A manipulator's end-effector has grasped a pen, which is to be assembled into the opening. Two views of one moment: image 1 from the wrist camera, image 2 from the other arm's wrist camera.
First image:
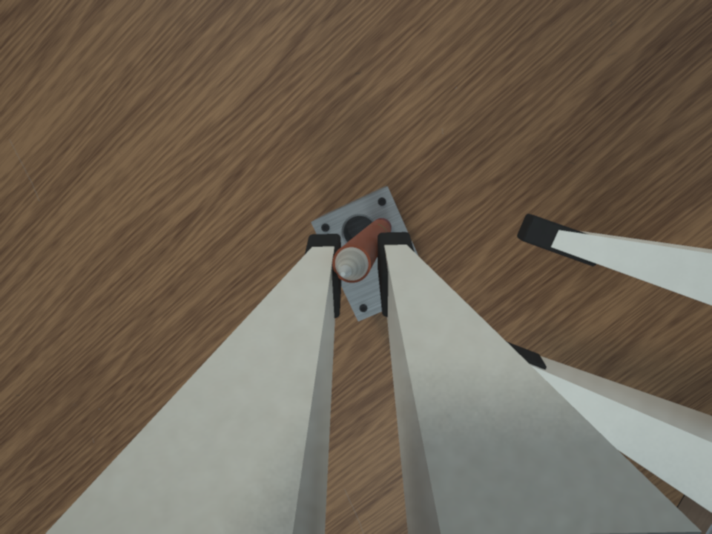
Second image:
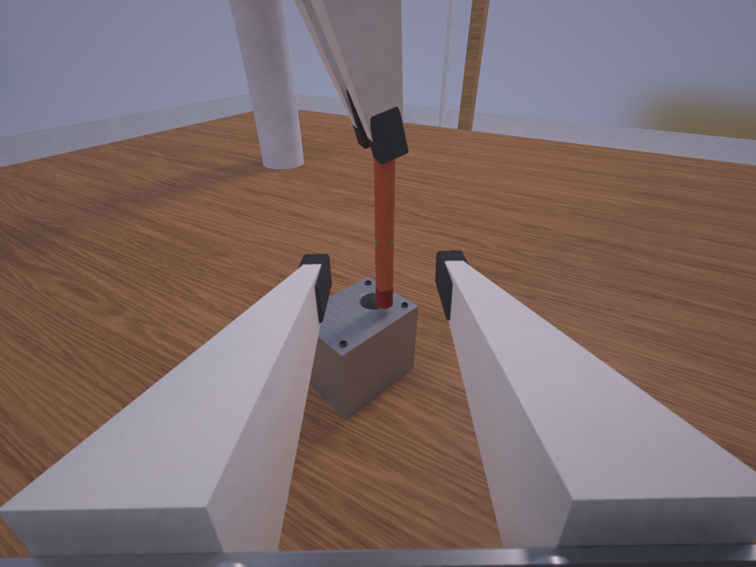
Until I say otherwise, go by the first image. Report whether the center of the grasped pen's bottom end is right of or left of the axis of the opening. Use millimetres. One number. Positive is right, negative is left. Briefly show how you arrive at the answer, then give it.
Leading end at [381, 227], opening at [359, 232]
Gap along the axis ≈ 3.6 mm
Pushed straight in, it lands at [381, 227]
Its miss has a component of 22.2 px right
Scale that way ≈ 2.02 px/mm
Offset = 22.2 / 2.02 = 11.0 mm
Answer: 11.0
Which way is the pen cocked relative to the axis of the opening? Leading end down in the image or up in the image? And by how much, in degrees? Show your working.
Leading end at [381, 227]
50 mm back along its center line: [372, 238]
If it were straight, that would be at [382, 241]
The difference has a component of 2.3 px up in the image
At about 2.63 px/mm, that's 2.3 / 2.63 = 0.9 mm
Its back end leans asin(0.9 / 50) = 1° that way, so its leading end points down in the image
Answer: 1° down
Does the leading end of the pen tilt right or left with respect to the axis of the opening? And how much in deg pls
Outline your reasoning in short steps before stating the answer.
Leading end at [381, 227]
50 mm back along its center line: [372, 238]
If it were straight, that would be at [382, 241]
The difference has a component of 9.7 px left
At about 2.65 px/mm, that's 9.7 / 2.65 = 3.7 mm
Its back end leans asin(3.7 / 50) = 4° that way, so its leading end points right
Answer: 4° right
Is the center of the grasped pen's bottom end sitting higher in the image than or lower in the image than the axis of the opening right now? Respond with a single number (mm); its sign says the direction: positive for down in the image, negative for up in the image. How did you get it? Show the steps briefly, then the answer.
Leading end at [381, 227], opening at [359, 232]
Gap along the axis ≈ 3.6 mm
Pushed straight in, it lands at [381, 227]
Its miss has a component of 5.2 px up in the image
Scale that way ≈ 2.02 px/mm
Offset = 5.2 / 2.02 = 2.6 mm
Answer: -2.6
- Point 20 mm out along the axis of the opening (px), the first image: [357, 237]
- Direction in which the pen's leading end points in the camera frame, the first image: [0.12, -0.17, 0.98]
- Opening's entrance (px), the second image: [373, 299]
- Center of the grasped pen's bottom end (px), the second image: [384, 305]
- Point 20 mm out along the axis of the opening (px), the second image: [373, 271]
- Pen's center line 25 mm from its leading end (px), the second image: [384, 265]
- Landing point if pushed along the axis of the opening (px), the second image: [384, 310]
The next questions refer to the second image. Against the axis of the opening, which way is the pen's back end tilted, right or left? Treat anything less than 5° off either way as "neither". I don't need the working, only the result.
neither
